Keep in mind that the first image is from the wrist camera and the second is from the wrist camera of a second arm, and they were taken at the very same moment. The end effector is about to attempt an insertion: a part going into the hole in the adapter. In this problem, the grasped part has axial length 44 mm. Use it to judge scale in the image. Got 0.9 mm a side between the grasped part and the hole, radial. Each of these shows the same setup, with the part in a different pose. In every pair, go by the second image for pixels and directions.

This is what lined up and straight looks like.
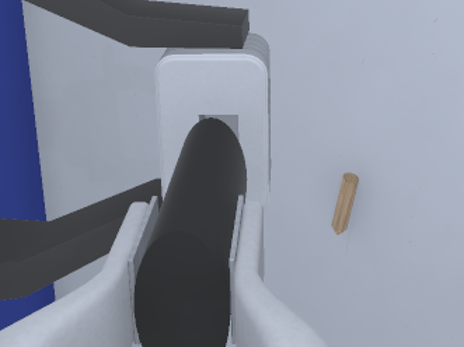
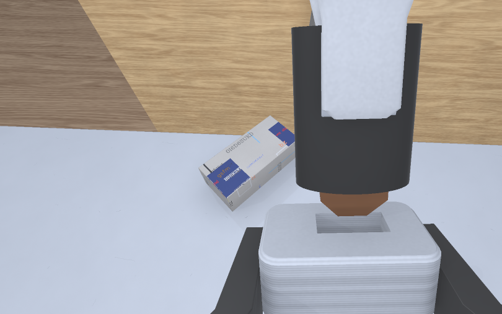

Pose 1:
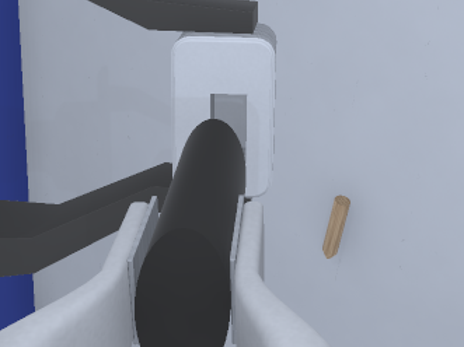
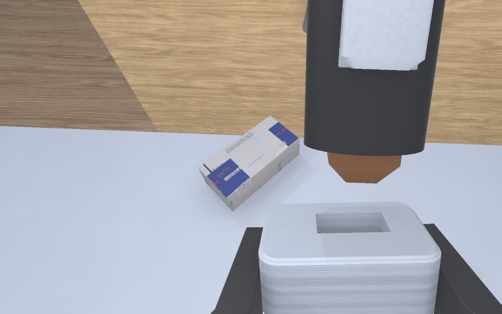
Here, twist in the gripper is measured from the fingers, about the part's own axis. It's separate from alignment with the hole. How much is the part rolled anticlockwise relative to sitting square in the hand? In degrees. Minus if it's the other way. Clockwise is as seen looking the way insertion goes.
-4

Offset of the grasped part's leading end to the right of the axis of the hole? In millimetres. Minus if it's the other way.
1.9

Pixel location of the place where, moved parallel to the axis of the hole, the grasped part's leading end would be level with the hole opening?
[358, 225]

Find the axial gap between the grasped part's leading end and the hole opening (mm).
12.1
